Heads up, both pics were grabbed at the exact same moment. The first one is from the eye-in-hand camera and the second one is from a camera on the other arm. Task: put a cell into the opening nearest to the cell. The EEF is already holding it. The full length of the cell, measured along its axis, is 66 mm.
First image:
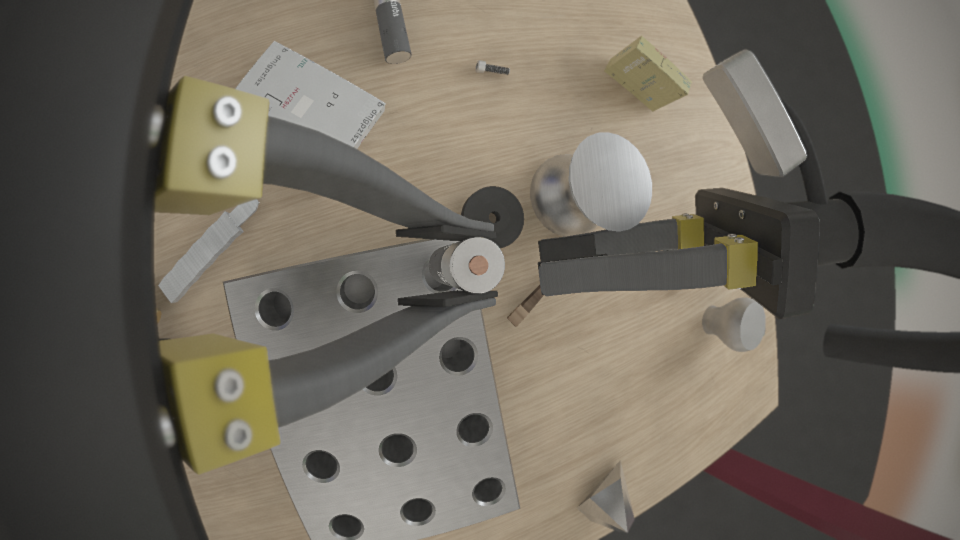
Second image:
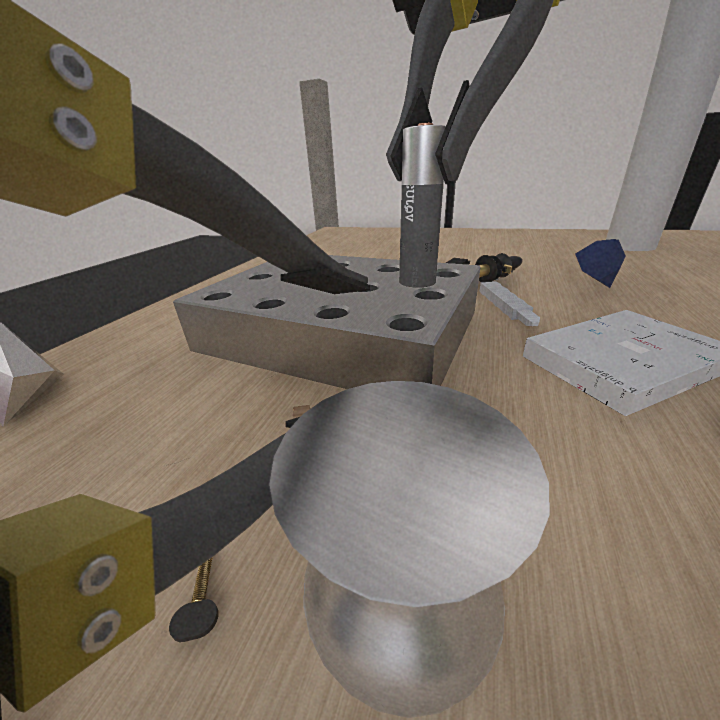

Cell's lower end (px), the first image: [447, 265]
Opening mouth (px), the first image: [442, 274]
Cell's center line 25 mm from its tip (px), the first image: [456, 265]
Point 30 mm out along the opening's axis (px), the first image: [454, 275]
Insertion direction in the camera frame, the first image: [-0.28, -0.02, 0.96]
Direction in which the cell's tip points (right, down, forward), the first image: [-0.24, -0.03, 0.97]
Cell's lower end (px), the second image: [417, 282]
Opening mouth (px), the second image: [406, 322]
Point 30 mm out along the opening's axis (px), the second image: [407, 266]
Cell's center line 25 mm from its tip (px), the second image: [420, 230]
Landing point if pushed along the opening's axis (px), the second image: [415, 322]
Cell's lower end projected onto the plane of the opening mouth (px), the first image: [439, 265]
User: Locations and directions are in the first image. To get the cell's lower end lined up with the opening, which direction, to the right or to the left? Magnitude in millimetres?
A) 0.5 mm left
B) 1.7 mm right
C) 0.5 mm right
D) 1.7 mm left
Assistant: B
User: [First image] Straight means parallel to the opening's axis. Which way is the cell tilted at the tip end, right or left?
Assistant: Right
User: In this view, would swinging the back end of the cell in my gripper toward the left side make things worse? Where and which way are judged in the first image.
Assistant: Yes
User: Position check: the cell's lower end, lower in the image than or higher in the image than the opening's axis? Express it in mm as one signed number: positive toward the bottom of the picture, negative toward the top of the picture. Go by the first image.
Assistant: -4.8
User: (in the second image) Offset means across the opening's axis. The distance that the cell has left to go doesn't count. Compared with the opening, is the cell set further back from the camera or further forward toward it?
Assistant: Further forward
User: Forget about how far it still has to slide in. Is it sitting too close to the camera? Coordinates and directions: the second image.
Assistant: Yes
